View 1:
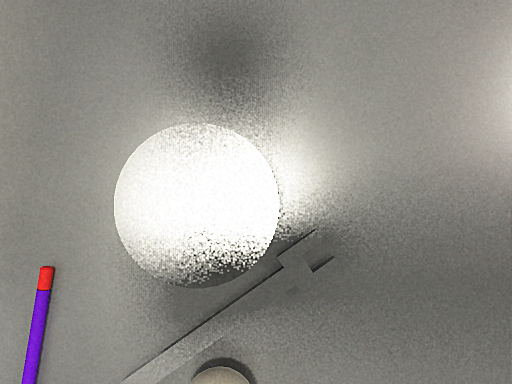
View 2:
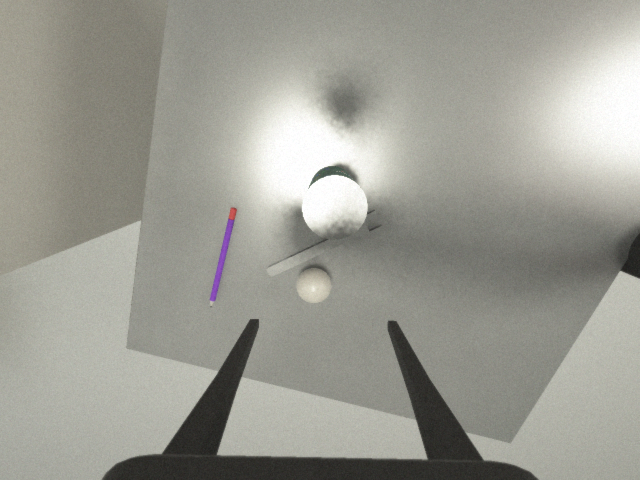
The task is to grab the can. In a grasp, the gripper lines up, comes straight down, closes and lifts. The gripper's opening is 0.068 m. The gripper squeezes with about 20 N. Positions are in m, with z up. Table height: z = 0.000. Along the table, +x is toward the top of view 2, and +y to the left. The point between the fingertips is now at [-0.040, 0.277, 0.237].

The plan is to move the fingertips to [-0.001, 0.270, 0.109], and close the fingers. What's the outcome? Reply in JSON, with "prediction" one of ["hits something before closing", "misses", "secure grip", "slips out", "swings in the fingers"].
{"prediction": "secure grip"}

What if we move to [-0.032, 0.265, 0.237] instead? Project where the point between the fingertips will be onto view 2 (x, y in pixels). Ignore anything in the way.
[346, 310]

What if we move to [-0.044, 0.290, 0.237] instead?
[298, 329]

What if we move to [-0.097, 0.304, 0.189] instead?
[286, 353]

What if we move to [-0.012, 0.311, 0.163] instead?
[276, 232]

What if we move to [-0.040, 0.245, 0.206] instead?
[373, 296]

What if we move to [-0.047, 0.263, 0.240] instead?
[348, 337]

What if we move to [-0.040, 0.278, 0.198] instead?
[321, 289]

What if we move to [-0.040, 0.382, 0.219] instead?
[145, 304]
